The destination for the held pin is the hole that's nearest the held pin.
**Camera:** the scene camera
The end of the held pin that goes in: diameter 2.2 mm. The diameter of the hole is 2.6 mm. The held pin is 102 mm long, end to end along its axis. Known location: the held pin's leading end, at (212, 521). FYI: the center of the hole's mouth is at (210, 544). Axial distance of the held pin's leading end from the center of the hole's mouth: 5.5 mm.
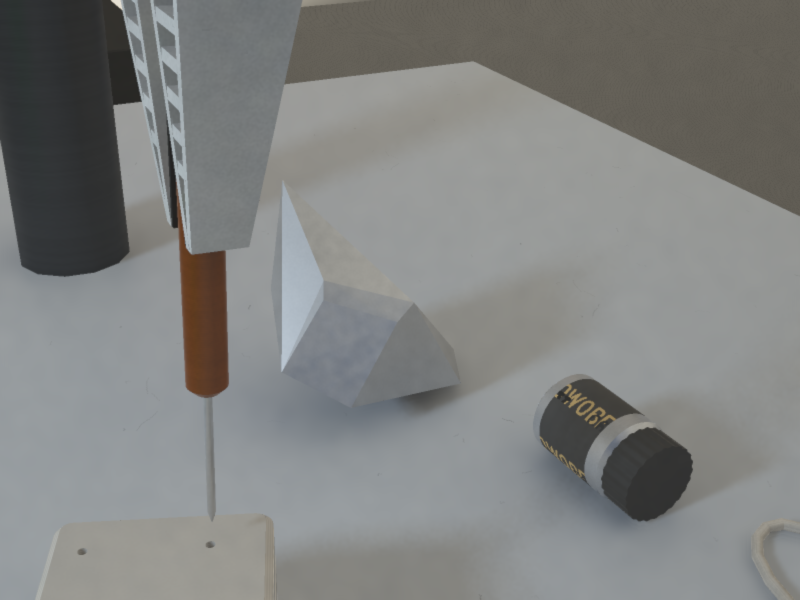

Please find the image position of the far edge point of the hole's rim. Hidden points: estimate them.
(210, 541)

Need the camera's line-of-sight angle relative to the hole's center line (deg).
50 degrees

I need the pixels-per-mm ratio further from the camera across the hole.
2.6

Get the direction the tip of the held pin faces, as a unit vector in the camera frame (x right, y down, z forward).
[-0.05, 0.90, 0.43]

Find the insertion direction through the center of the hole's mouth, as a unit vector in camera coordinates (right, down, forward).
[-0.01, 0.89, 0.46]

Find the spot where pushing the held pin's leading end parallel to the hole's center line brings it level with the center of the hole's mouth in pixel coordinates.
(213, 538)

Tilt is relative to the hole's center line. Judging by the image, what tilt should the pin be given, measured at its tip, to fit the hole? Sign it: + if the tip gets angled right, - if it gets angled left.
2°

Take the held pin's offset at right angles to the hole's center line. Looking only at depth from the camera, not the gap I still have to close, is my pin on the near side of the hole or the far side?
It's on the far side.

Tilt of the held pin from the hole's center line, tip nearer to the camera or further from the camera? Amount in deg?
Nearer, 1 degree

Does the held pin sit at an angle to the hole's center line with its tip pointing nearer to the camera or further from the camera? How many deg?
Nearer, 1 degree

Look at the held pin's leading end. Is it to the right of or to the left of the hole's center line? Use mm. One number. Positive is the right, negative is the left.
0.9
